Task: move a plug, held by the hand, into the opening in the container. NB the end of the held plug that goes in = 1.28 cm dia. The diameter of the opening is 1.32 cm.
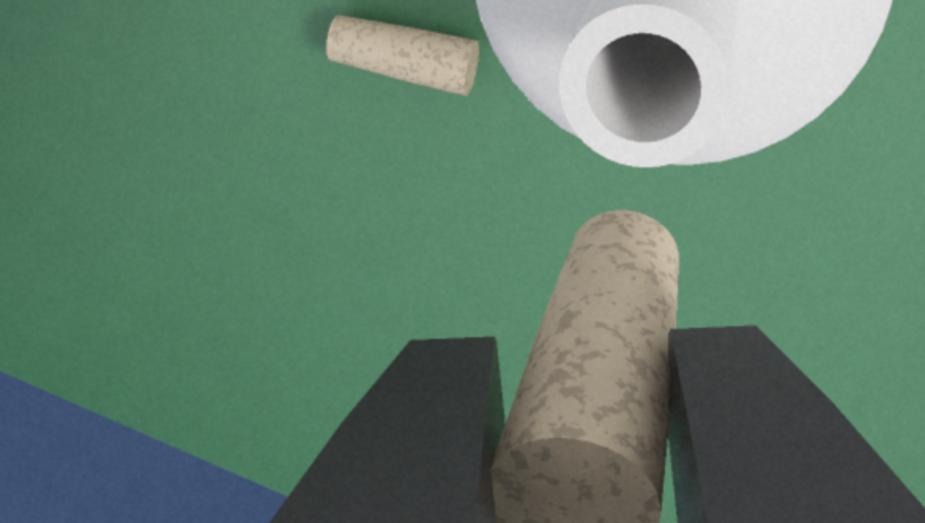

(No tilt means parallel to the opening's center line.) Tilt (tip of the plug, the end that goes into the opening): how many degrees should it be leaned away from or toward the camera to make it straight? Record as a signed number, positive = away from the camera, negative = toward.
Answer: 3°
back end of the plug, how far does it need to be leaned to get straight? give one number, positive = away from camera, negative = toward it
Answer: -3°
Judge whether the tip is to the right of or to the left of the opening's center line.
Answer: Right
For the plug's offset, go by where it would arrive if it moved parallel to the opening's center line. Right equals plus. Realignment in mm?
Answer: -2.6 mm
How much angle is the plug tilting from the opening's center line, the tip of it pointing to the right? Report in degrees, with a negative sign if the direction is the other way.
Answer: -1
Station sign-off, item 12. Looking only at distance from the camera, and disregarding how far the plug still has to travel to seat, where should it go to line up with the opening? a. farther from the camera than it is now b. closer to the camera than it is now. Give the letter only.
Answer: b
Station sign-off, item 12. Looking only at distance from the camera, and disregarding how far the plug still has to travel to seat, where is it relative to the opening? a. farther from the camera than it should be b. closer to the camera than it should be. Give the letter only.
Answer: a
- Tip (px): (624, 256)
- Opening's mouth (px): (643, 89)
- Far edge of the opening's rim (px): (630, 140)
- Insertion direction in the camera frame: [0.18, -0.51, 0.84]
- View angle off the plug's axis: 34°
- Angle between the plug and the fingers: 10°
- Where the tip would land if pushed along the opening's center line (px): (645, 171)
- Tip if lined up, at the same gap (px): (621, 165)
